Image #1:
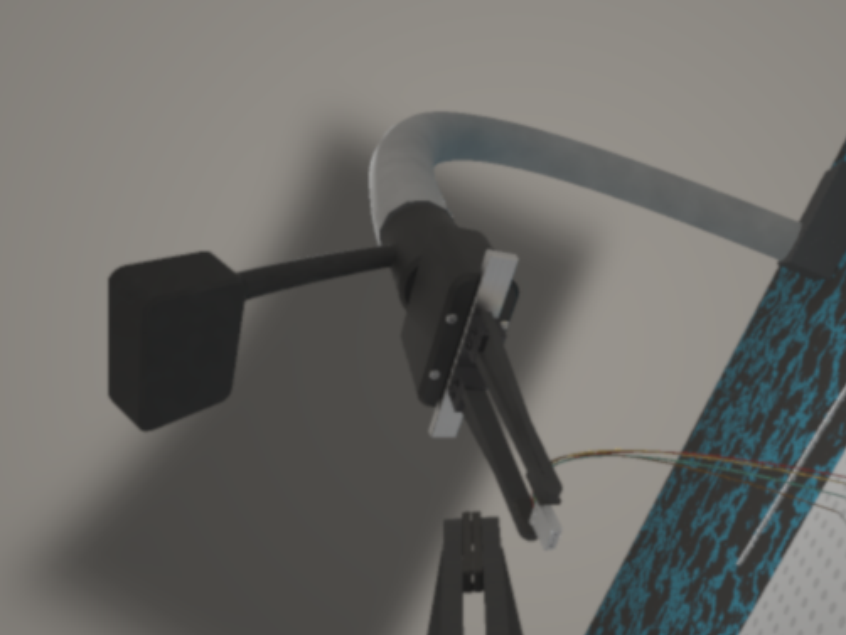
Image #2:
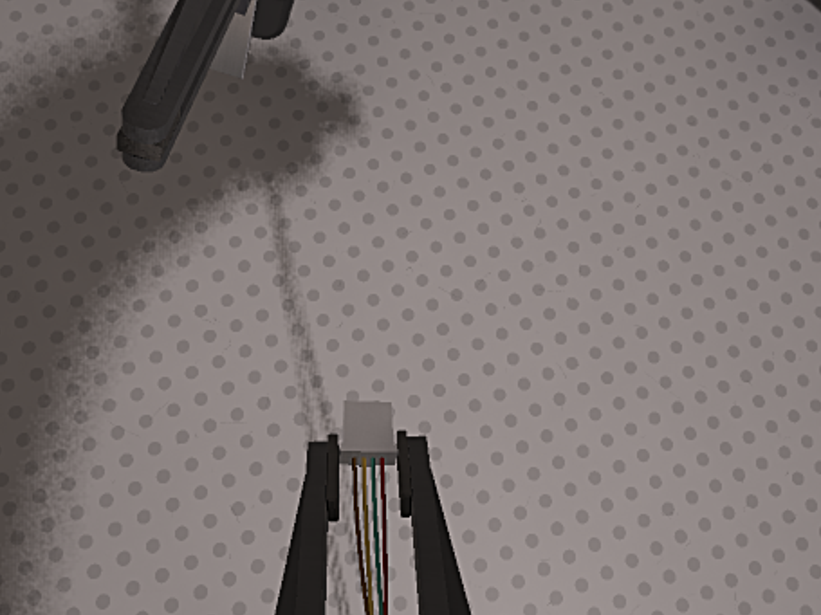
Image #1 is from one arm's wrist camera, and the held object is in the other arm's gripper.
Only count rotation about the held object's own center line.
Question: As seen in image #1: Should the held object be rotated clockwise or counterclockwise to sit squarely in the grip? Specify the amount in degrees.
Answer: clockwise, 7.0°

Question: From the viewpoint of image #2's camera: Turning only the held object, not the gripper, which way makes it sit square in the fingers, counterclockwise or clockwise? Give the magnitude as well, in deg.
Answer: counterclockwise, 7.0°

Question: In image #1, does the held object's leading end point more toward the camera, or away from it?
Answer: toward
